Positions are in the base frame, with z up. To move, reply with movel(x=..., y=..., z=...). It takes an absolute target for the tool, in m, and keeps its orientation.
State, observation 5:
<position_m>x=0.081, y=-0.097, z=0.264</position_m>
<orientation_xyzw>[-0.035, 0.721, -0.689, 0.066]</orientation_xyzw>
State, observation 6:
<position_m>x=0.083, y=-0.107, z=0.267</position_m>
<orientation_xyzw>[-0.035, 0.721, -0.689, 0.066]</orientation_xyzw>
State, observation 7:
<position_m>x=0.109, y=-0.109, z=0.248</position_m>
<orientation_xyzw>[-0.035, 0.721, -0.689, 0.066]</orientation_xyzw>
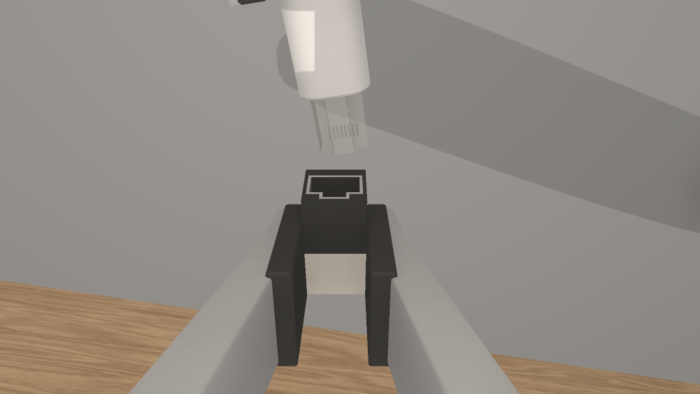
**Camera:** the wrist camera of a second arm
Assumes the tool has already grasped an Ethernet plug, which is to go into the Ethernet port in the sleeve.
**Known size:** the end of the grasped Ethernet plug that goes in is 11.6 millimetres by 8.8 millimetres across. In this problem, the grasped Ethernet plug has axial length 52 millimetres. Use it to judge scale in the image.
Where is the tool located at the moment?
x=0.109, y=-0.109, z=0.248
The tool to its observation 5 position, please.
movel(x=0.081, y=-0.097, z=0.264)
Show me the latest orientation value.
[-0.035, 0.721, -0.689, 0.066]
